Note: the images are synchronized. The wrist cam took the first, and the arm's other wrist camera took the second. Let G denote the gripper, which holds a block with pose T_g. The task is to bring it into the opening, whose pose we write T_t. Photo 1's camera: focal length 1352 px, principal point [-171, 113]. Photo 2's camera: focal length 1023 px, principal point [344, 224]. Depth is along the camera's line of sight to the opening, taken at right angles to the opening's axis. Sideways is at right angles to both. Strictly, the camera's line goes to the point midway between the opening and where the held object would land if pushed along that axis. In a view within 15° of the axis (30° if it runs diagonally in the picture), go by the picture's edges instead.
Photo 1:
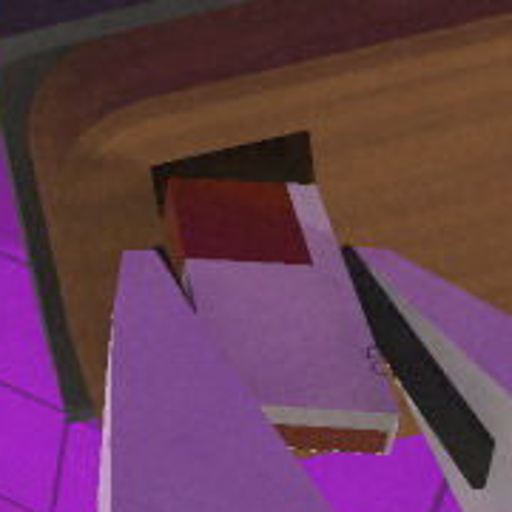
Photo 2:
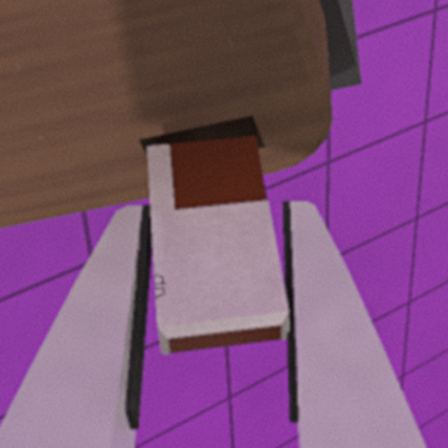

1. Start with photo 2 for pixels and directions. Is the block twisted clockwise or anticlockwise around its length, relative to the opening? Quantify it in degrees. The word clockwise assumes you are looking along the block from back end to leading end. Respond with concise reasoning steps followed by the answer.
Across its leading end, its midline runs from [156, 154] to [248, 145]
Matched to the opening, that would run from [158, 163] to [246, 136]
So it's rolled about 14° clockwise
Final answer: Clockwise, 14°
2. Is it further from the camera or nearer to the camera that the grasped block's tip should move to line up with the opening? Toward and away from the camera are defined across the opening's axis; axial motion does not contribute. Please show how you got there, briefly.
Photo 2: leading end at [202, 150], opening at [202, 143]
Photo 1: leading end at [236, 194], opening at [233, 174]
Let g be the gap along the axis, d the offset away from photo 2's camera, and s the offset to the right in photo 2
s ≈ 0.1 mm
In photo 2 it looks 0.9 mm out along the axis: 0.7 g + 0.72 d = 0.9
In photo 1 it looks 1.9 mm out along the axis: 0.53 g - 0.65 d - 0.55 s = 1.9
Solving: g = 2.4 mm, d = -1.1 mm
Final answer: Further
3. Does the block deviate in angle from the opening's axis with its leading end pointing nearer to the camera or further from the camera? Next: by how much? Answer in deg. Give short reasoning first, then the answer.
If it were straight, the block would be seen about 45° from end-on
It's seen about 38° from end-on
Its back end leans 45 - 38 = 7° nearer to the camera, so its leading end points further from the camera
Final answer: Further, 7°
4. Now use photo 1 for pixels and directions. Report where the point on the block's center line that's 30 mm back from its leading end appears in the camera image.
[295, 402]
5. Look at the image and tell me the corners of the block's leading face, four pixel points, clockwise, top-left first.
[175, 180], [302, 187], [297, 207], [172, 201]
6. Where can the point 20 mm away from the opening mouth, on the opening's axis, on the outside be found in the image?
[298, 277]
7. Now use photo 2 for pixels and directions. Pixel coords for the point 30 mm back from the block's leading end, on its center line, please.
[222, 312]
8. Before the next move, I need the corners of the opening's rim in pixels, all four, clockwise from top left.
[138, 139], [252, 115], [265, 147], [154, 170]
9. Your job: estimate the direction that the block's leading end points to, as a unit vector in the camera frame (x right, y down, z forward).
[-0.18, -0.66, 0.73]
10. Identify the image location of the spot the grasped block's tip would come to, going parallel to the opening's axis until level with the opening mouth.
[203, 137]
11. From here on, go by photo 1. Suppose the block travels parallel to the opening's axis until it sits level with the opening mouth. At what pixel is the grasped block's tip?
[230, 183]
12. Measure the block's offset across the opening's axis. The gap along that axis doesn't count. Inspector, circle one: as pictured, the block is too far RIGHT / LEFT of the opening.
Left
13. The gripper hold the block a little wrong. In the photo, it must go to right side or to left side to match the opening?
Right side
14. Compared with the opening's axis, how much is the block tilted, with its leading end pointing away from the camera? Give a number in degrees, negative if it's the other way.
-2
